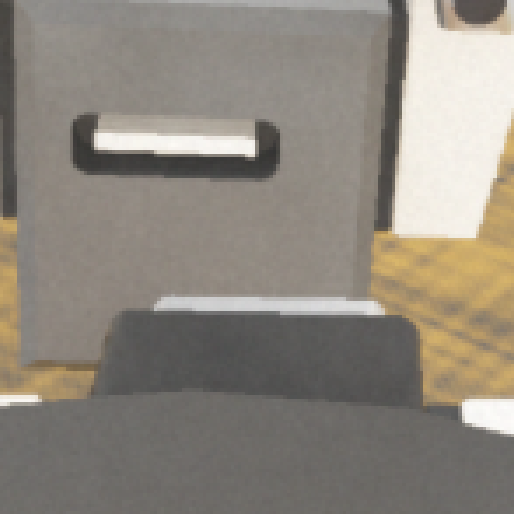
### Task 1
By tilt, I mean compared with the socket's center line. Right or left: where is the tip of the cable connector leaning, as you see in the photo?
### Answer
right
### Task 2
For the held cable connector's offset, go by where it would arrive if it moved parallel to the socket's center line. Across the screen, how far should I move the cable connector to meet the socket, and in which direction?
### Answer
7 mm to the left
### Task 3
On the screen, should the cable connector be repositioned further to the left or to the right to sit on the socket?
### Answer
It should be repositioned further to the left.
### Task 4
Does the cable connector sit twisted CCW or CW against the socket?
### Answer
It sits twisted 3° CCW.
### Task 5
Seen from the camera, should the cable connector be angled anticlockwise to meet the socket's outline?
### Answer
No
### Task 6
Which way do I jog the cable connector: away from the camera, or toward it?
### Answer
toward
